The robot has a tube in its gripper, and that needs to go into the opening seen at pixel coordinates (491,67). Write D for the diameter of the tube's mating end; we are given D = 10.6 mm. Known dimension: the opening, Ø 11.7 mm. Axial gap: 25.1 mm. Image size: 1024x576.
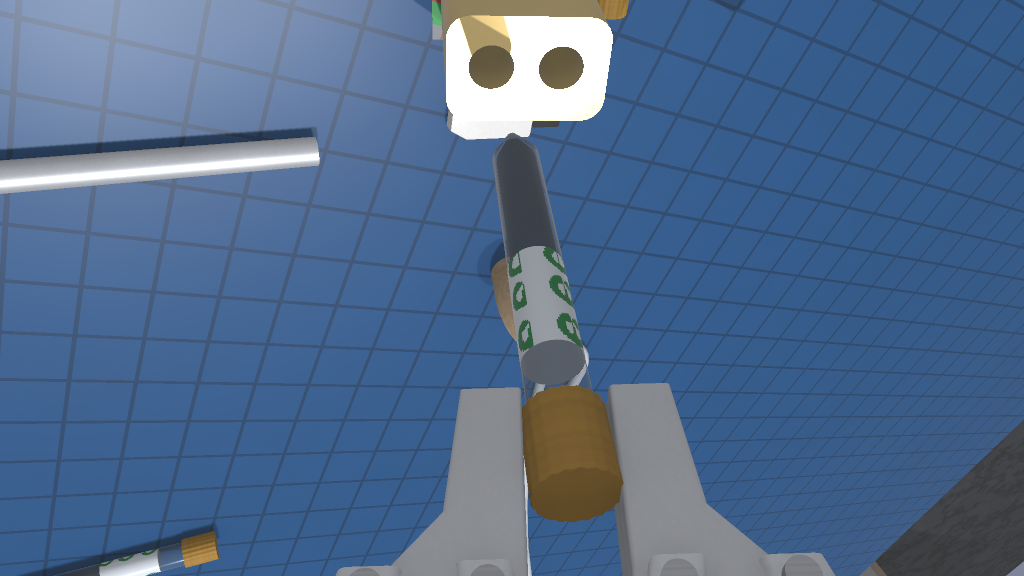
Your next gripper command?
Move the tube 0.0020 m to the left and 0.0063 m toward the viewer. Then push it straight in.
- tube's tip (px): (512, 137)
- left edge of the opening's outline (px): (468, 71)
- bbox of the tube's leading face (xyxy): [506, 132, 517, 142]
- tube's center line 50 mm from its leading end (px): (536, 274)
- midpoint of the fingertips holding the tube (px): (563, 405)
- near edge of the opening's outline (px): (487, 45)
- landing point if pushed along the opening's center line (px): (503, 88)
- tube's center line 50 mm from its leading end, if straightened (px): (536, 274)
